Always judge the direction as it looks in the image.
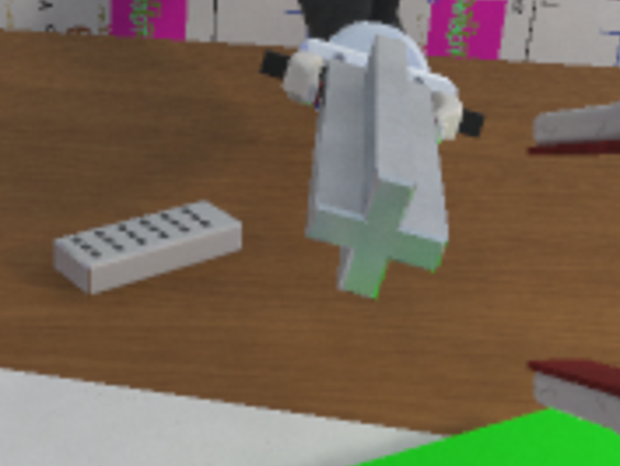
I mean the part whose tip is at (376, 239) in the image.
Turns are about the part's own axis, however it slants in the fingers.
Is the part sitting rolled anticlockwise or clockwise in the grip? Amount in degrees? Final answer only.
0.3° clockwise
